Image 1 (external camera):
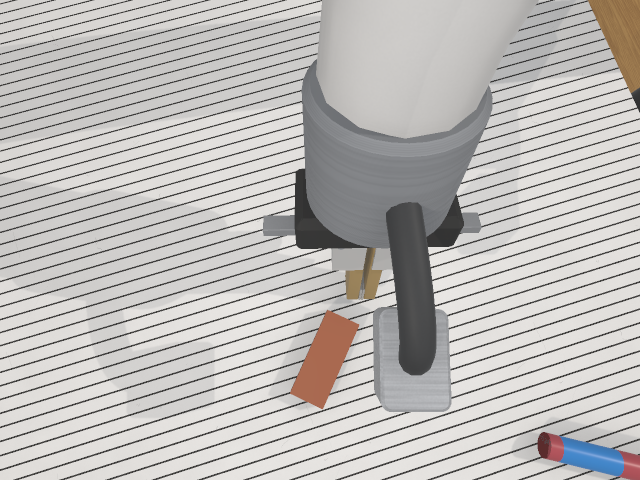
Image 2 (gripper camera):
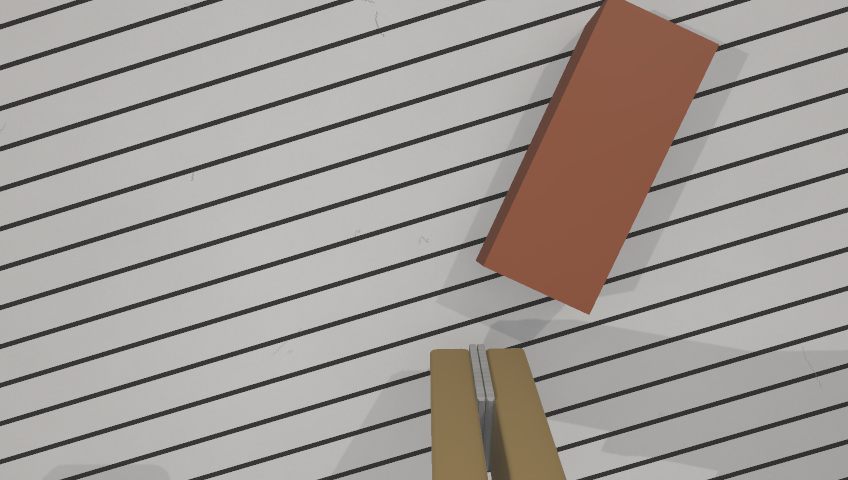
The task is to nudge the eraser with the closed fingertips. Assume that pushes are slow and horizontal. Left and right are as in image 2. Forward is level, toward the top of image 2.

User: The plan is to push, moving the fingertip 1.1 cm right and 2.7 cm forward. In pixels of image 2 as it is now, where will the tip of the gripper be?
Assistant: (525, 257)

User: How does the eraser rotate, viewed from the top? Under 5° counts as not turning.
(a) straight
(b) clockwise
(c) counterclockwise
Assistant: a
